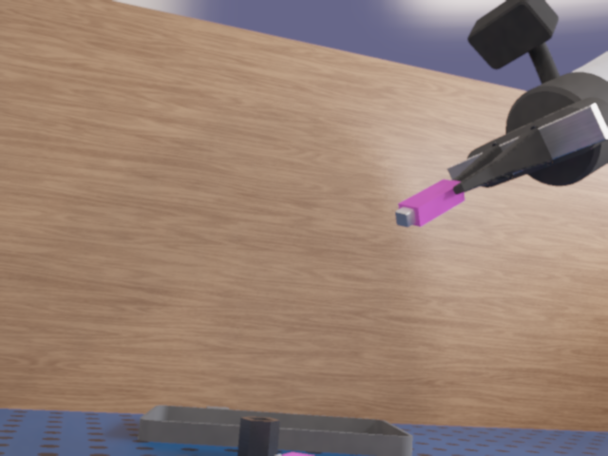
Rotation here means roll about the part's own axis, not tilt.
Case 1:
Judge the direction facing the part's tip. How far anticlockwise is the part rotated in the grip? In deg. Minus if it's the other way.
-26
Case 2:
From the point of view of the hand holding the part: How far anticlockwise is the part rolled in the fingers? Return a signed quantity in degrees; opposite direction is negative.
26
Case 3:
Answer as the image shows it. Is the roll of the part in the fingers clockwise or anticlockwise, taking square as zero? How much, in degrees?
clockwise, 26°
